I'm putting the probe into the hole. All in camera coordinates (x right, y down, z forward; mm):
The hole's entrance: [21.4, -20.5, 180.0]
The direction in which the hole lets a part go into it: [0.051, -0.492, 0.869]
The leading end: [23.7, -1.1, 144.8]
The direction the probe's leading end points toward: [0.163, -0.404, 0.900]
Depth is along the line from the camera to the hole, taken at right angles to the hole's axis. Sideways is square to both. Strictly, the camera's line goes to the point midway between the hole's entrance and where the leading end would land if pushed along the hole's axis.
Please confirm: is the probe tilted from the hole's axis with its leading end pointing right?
Yes

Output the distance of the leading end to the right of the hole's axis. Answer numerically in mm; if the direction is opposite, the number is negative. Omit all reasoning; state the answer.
4

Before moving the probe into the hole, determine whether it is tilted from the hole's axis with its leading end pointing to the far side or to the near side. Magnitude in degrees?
6.6° to the far side
